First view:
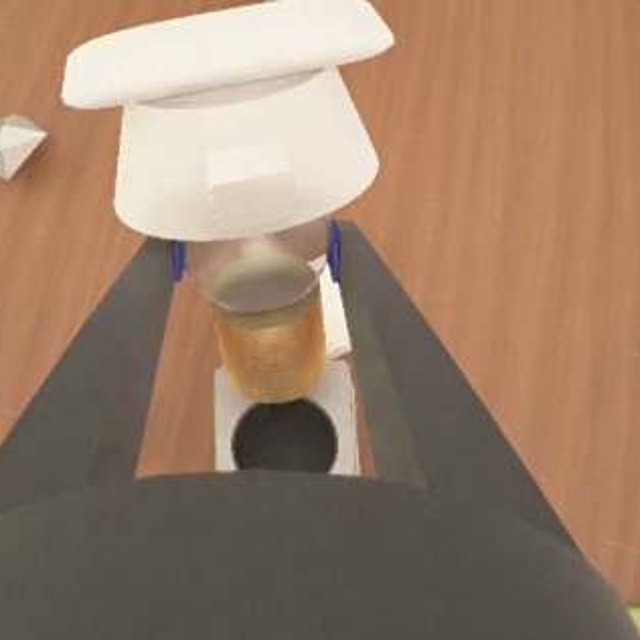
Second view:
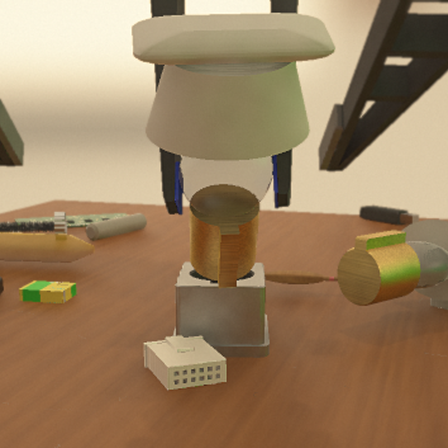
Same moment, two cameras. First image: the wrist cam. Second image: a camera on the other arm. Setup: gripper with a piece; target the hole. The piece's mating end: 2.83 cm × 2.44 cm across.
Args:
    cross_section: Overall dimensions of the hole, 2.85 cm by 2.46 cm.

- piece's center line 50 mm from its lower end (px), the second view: (227, 138)
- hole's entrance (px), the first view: (284, 444)
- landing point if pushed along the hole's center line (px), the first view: (278, 374)
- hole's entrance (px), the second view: (221, 273)

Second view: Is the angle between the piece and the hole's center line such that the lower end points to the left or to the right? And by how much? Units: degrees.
left, 2°

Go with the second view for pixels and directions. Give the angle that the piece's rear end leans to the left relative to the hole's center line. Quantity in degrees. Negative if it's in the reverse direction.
-2
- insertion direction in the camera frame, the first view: [0.09, 0.38, 0.92]

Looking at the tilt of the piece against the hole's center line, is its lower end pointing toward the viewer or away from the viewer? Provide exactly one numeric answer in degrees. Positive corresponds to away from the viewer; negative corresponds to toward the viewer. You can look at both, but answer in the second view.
+28
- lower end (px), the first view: (276, 365)
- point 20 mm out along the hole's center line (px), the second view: (222, 222)
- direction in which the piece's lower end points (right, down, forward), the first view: [0.14, 0.77, 0.63]
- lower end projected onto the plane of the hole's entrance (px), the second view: (222, 284)
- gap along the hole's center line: 9.2 mm
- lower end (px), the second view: (222, 259)

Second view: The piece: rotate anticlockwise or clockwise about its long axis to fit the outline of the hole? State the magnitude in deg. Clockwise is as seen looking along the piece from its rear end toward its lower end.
clockwise, 9°

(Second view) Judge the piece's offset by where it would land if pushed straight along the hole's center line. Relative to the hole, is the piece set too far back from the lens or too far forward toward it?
Too far forward toward the lens, 17.7 mm.

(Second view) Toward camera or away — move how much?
17.7 mm away from the camera.
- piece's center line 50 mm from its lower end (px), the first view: (248, 194)

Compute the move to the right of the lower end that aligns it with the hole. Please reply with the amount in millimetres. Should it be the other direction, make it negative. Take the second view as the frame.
-0.1
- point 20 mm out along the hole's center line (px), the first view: (280, 431)
